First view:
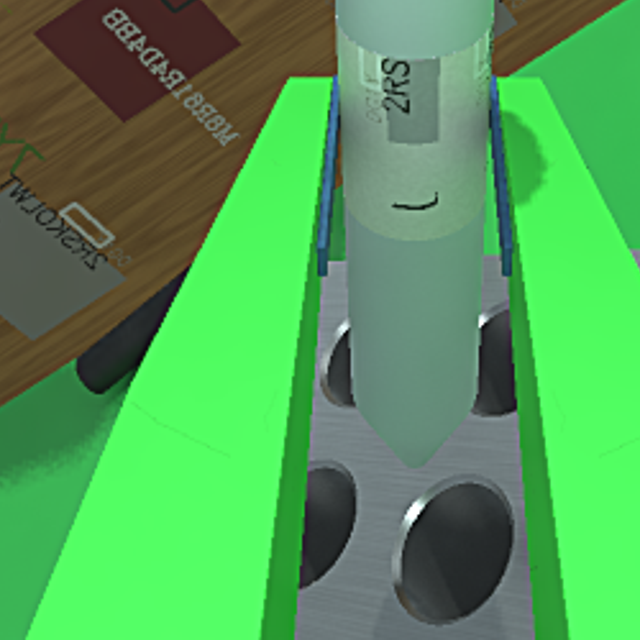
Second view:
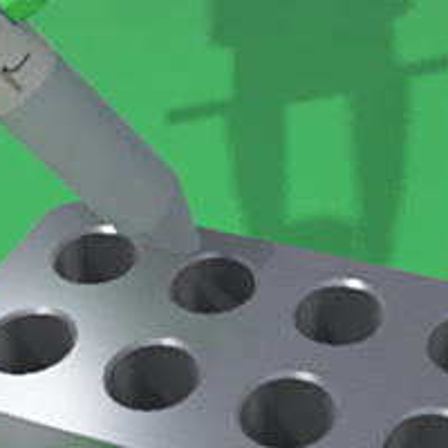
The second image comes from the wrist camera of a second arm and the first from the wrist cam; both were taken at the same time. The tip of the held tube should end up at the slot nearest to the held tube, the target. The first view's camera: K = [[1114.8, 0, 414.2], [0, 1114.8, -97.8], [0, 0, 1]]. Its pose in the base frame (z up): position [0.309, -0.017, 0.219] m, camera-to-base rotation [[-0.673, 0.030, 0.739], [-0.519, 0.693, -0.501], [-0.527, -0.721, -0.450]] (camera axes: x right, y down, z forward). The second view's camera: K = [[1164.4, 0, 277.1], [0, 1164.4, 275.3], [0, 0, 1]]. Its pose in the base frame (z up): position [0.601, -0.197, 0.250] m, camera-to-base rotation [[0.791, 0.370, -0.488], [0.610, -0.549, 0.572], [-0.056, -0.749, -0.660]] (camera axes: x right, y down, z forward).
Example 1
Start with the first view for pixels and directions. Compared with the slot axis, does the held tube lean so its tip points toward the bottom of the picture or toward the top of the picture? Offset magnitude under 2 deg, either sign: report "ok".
Down
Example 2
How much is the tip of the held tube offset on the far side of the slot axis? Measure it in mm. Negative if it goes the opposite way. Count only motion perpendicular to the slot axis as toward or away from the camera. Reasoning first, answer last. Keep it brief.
The first view: tip at (414, 454), slot at (451, 545)
The second view: tip at (192, 247), slot at (213, 282)
Let g be the gap along the axis, d the offset away from the first view's camera, and s the offset downward in the first view
s ≈ -6.5 mm
In the first view it looks 12.6 mm out along the axis: 0.64 g + 0.77 d + 0.02 s = 12.6
In the second view it looks 8.8 mm out along the axis: 0.75 g - 0.54 d + 0.38 s = 8.8
Solving: g = 16.8 mm, d = 2.5 mm
So: +2.5
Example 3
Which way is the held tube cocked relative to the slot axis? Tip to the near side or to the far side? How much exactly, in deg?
21 deg to the far side
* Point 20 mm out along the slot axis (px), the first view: (387, 487)
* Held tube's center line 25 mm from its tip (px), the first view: (414, 351)
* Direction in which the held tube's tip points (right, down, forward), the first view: [0.00, 0.87, 0.49]
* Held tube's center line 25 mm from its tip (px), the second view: (125, 181)
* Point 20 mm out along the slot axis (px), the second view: (205, 220)
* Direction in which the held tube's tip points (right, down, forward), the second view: [0.57, 0.58, 0.57]
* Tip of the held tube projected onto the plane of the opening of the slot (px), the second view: (199, 299)
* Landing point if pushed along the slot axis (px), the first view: (466, 503)
